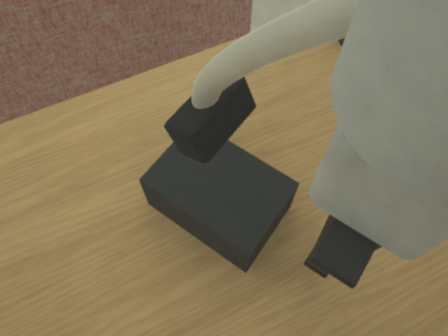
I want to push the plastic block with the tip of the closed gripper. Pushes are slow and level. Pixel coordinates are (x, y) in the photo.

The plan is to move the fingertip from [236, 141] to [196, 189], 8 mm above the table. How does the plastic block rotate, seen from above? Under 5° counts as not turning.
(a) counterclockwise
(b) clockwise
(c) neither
a
